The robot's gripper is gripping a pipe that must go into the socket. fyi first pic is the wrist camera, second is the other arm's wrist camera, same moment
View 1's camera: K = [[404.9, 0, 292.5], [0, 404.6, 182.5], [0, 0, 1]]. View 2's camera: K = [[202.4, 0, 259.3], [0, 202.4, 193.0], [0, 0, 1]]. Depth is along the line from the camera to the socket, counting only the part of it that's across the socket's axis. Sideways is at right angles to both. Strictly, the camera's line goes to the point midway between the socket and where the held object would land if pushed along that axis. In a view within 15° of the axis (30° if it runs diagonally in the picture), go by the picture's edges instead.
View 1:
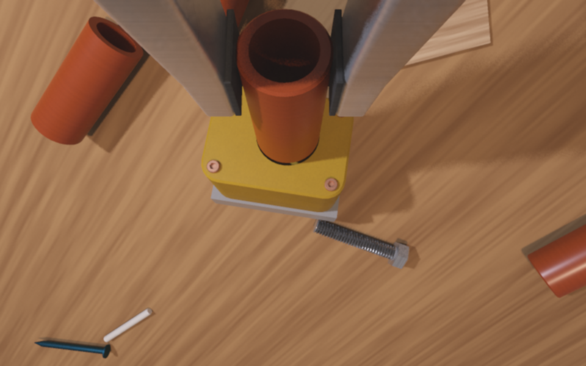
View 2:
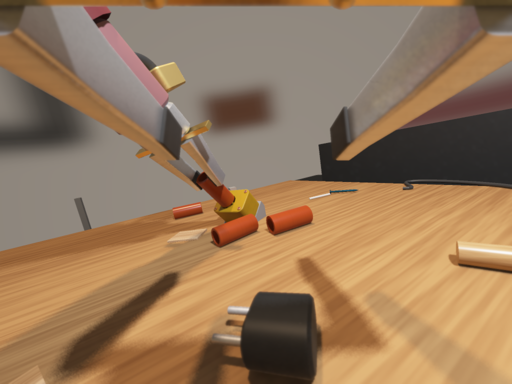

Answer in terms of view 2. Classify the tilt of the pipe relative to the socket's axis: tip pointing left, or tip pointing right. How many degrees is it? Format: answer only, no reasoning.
0°
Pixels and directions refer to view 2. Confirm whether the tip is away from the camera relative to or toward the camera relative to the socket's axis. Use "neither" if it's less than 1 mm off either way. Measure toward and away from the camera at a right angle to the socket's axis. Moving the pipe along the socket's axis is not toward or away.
neither
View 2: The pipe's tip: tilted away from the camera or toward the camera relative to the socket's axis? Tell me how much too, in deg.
0°
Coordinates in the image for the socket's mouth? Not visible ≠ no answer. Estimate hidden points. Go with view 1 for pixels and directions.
(287, 135)
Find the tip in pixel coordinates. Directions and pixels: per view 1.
(287, 132)
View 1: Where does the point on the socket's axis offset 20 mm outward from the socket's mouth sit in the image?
(287, 115)
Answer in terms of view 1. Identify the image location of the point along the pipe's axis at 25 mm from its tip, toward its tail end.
(286, 104)
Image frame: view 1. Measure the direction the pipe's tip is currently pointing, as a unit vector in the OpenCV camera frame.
[0.00, 0.24, 0.97]
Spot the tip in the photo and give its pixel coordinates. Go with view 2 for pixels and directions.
(227, 200)
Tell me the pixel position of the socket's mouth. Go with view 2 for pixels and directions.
(228, 201)
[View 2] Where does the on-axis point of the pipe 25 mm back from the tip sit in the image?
(217, 190)
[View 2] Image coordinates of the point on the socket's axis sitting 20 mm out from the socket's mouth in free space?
(221, 193)
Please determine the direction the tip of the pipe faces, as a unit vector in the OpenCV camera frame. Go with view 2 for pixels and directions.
[0.45, 0.58, 0.68]
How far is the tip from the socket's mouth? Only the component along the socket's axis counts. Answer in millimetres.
3.0 mm
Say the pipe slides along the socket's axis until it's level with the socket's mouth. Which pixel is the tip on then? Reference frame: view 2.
(228, 201)
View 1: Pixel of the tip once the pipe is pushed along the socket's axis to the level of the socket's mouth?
(287, 134)
